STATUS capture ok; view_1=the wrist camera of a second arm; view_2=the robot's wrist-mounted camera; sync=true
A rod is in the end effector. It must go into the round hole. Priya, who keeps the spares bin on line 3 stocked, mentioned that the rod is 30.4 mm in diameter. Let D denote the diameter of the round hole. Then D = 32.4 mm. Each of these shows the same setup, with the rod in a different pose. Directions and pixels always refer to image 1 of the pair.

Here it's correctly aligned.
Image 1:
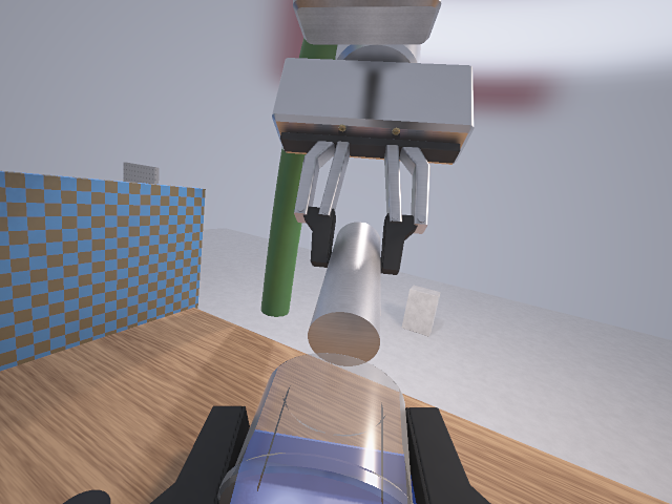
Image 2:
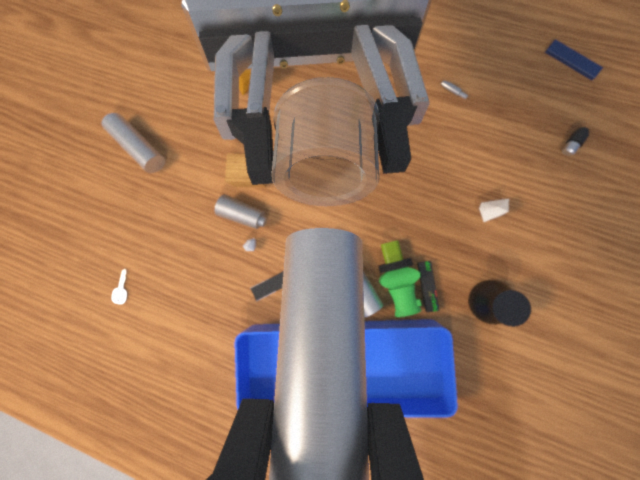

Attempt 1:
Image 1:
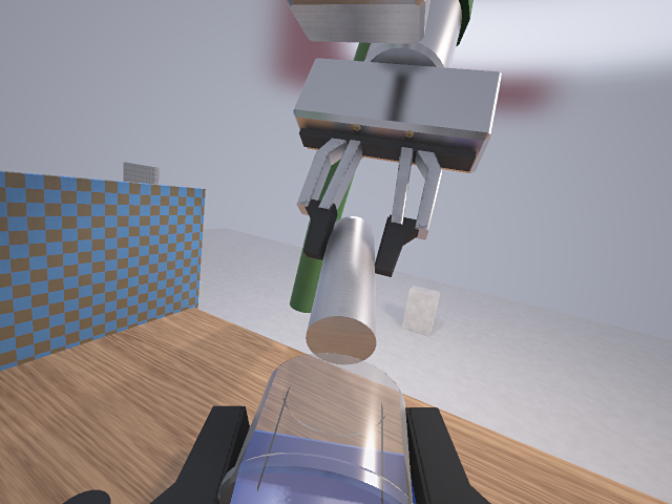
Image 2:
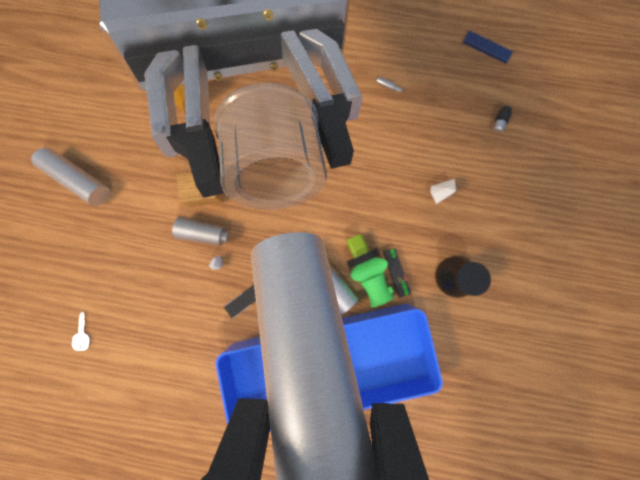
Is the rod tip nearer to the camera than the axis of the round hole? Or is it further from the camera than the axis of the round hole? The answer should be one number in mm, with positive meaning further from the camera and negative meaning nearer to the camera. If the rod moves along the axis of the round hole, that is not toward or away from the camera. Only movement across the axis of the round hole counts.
3

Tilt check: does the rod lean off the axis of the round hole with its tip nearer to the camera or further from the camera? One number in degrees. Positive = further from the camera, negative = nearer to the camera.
3.9

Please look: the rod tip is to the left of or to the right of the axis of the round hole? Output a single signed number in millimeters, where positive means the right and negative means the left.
-1
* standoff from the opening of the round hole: 31 mm

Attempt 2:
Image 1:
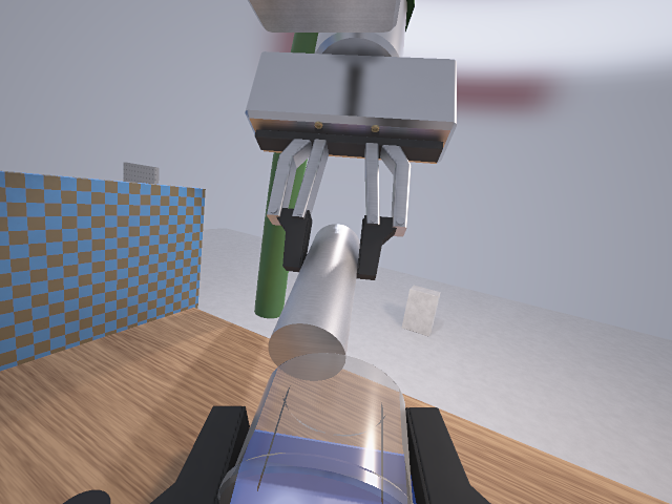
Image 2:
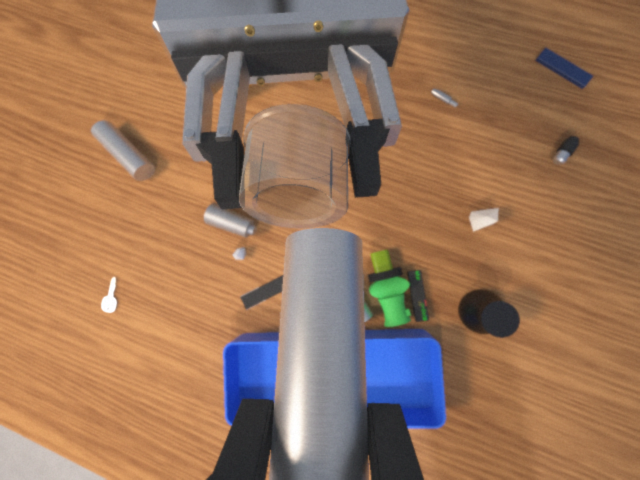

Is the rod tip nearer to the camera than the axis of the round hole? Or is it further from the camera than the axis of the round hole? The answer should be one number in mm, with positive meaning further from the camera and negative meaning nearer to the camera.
0

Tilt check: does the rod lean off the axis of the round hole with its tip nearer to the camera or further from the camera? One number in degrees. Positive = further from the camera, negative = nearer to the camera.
0.0

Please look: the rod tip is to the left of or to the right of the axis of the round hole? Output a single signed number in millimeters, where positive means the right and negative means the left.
-13
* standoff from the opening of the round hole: 17 mm

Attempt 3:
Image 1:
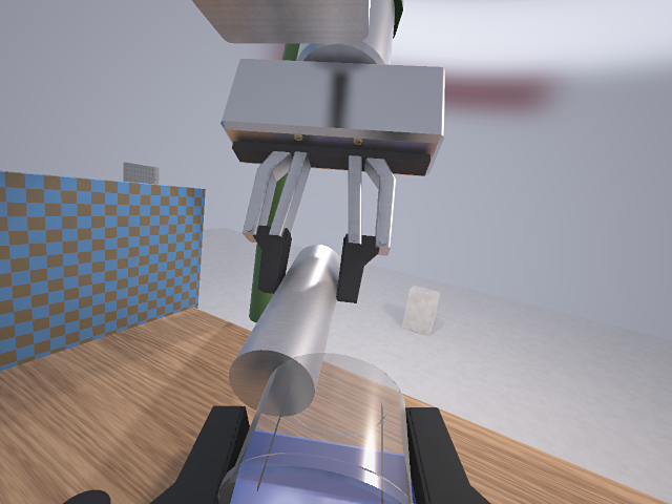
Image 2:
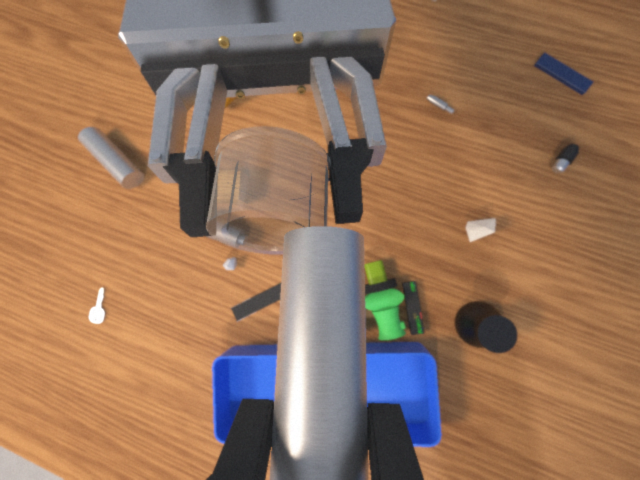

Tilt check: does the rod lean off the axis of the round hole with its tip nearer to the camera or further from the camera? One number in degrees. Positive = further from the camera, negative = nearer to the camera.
-5.0

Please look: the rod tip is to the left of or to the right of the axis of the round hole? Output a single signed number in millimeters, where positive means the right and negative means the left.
-22
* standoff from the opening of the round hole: 1 mm
